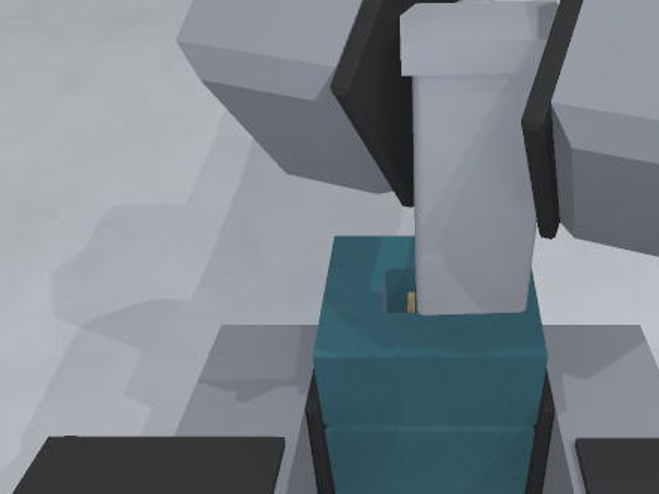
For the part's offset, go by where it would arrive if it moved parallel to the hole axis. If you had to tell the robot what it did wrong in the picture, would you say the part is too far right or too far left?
I'd say it's too far right.
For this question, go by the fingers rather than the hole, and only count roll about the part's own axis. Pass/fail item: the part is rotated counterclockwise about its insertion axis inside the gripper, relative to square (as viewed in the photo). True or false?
True
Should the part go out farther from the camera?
Yes
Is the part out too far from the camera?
No
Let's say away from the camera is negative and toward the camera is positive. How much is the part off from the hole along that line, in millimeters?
+9 mm
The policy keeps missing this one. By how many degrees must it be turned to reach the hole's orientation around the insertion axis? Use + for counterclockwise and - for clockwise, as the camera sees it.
-2.6°
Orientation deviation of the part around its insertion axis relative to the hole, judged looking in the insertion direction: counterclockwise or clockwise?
counterclockwise
